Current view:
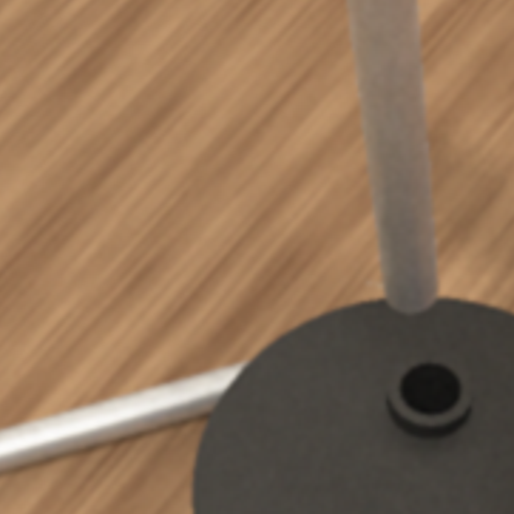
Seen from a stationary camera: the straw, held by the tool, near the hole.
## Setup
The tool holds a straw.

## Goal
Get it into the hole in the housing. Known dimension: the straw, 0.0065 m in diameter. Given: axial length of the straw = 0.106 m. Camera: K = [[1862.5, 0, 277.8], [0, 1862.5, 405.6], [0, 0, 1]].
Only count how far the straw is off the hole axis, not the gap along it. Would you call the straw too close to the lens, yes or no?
Yes

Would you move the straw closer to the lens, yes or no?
No

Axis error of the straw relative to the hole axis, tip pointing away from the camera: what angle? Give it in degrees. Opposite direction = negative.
6.5

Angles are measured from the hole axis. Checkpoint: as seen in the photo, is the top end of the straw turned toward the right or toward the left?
left

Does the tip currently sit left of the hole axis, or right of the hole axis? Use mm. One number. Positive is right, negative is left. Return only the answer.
-3

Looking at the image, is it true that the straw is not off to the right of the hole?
Yes

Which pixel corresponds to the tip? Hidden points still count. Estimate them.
(411, 289)

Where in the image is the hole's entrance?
(430, 388)

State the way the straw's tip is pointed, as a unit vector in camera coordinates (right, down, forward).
[0.11, 0.43, 0.90]

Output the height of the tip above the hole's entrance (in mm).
30

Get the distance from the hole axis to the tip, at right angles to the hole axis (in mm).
6
